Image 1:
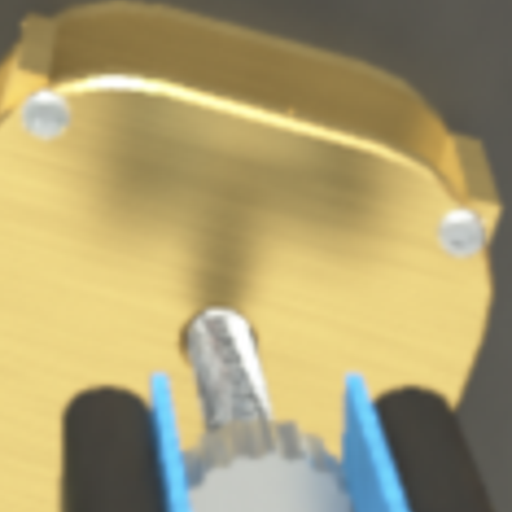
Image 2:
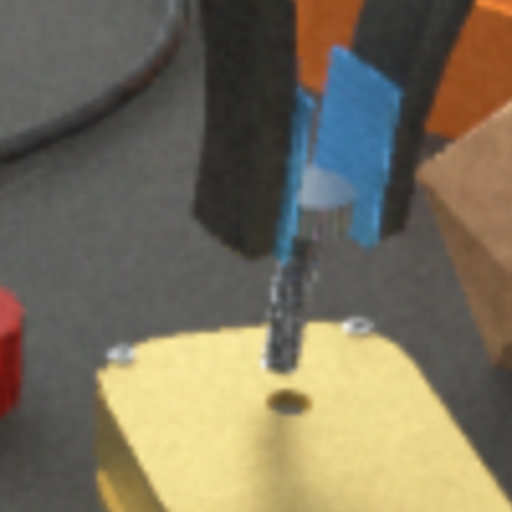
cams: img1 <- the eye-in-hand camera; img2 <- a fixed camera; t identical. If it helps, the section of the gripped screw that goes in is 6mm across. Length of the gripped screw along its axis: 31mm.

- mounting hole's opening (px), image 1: [218, 343]
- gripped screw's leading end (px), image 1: [219, 337]
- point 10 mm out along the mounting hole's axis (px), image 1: [219, 400]
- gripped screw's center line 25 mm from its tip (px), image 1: [255, 494]
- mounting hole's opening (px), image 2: [289, 402]
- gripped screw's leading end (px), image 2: [279, 367]
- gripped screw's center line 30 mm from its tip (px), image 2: [308, 190]
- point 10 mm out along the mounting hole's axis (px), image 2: [293, 345]
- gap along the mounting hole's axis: 4.6 mm
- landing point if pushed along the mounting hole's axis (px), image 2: [278, 392]
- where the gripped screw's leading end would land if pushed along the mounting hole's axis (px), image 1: [218, 313]

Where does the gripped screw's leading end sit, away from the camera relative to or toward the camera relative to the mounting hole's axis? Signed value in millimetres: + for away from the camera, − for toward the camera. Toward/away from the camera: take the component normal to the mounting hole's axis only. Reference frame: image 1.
-3.1

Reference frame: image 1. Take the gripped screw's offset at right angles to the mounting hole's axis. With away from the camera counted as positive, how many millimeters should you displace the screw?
3.1 mm

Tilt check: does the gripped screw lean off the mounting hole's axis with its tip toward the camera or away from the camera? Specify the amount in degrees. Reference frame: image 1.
0°

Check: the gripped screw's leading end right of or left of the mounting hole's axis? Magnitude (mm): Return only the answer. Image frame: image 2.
left, 1.8 mm

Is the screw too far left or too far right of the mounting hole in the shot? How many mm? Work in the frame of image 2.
Left, 1.8 mm
